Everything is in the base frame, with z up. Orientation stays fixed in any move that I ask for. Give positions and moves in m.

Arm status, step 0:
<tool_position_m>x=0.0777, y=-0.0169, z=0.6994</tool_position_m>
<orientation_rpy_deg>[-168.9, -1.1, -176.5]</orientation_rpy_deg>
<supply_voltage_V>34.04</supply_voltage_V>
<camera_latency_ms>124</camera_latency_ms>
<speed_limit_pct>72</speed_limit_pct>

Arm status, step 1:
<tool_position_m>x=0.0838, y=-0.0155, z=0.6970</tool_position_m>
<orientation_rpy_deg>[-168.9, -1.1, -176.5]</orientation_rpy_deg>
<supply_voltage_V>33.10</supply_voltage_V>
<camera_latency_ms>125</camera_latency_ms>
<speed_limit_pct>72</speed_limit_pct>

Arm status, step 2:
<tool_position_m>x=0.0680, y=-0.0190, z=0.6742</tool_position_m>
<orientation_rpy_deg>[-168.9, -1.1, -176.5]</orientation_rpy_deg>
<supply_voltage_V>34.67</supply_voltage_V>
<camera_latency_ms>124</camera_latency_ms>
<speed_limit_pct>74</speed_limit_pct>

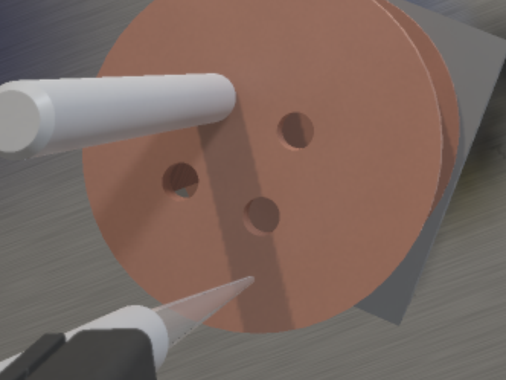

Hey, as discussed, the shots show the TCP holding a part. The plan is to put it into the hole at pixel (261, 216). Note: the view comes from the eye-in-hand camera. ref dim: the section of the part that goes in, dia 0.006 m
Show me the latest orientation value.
[-168.9, -1.1, -176.5]
